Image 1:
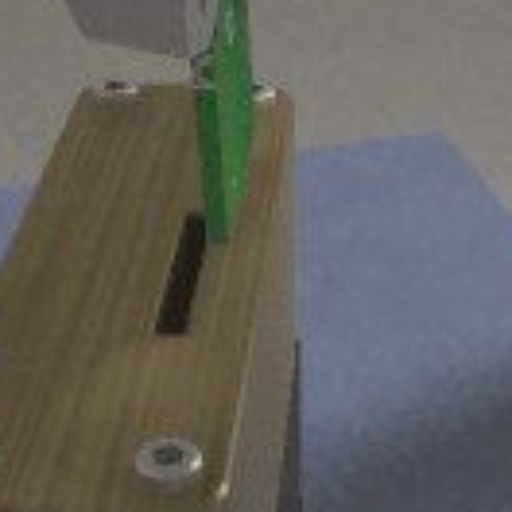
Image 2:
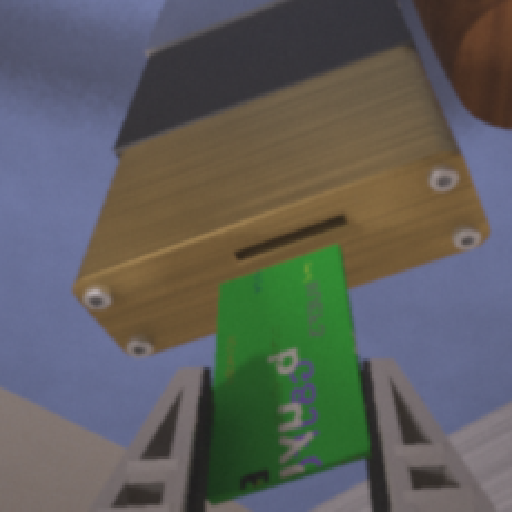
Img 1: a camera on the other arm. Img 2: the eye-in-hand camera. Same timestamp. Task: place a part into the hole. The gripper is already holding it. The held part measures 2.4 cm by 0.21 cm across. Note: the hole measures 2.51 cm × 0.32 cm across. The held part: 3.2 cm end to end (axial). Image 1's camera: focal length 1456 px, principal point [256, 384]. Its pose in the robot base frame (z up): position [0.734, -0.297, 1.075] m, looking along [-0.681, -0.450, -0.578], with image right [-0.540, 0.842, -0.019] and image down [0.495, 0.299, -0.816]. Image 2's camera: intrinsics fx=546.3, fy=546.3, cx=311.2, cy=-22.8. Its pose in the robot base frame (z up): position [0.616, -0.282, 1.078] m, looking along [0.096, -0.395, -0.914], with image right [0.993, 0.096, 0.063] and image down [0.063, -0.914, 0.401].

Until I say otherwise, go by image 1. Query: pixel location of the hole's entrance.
[184, 268]
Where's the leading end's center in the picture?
[232, 185]
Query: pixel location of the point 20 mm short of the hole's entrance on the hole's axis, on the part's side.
[174, 95]
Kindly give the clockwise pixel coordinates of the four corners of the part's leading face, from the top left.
[236, 132], [255, 132], [228, 245], [206, 244]
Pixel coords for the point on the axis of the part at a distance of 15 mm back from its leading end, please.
[222, 47]
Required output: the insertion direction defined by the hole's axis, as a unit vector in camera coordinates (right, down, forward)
[0.02, 0.82, 0.58]
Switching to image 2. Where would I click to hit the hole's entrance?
[289, 240]
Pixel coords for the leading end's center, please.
[280, 266]
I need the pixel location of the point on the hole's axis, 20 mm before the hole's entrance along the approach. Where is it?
[292, 335]
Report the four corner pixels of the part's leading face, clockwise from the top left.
[219, 283], [338, 242], [341, 249], [224, 289]
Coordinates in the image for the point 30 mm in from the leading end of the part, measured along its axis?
[289, 460]
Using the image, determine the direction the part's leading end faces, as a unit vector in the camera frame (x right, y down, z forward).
[-0.09, -0.43, 0.90]
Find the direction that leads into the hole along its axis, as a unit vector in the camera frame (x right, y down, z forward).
[-0.06, -0.40, 0.91]
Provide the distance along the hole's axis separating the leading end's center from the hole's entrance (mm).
10 mm
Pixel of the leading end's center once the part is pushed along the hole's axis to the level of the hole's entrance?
[279, 222]
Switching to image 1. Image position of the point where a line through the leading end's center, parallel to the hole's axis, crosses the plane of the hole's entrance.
[235, 270]
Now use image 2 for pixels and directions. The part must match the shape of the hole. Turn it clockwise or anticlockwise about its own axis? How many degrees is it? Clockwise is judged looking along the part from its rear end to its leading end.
anticlockwise, 1 degree
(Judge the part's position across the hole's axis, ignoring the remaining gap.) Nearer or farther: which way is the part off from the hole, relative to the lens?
Nearer
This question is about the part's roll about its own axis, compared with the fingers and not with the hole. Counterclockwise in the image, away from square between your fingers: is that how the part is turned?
Yes
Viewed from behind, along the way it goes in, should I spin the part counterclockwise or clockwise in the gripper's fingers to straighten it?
clockwise
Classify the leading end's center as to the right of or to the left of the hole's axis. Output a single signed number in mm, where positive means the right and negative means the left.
-2
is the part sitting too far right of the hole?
no
